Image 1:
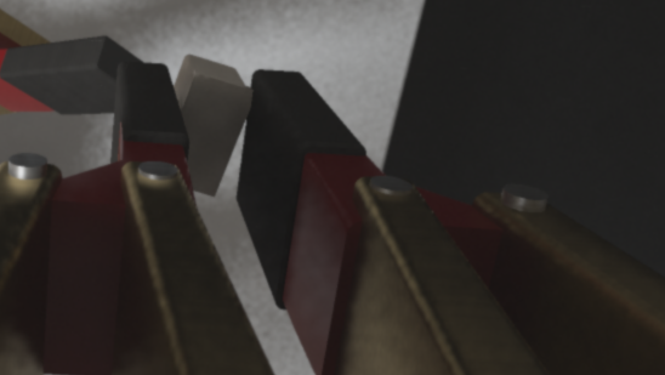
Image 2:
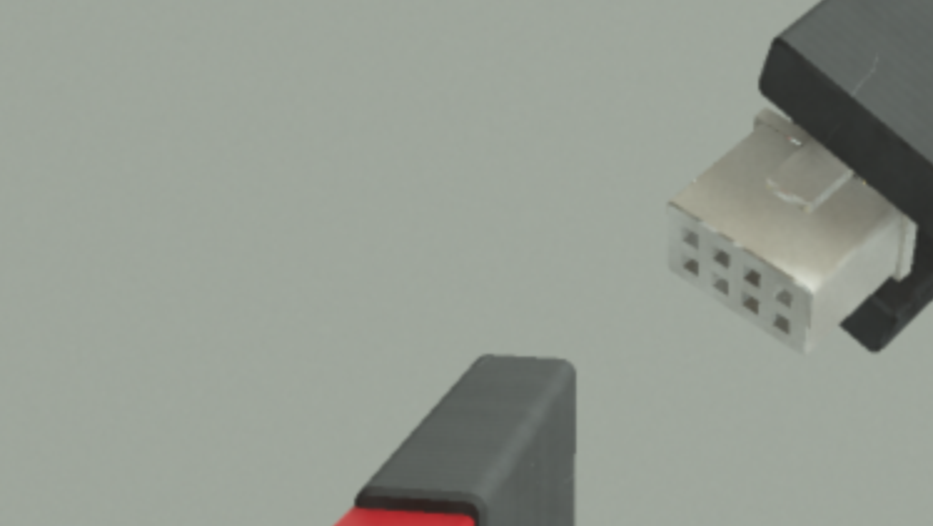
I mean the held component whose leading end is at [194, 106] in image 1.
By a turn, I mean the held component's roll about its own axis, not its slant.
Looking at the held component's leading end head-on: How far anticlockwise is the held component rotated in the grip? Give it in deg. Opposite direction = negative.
+14

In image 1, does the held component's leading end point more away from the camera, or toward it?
away
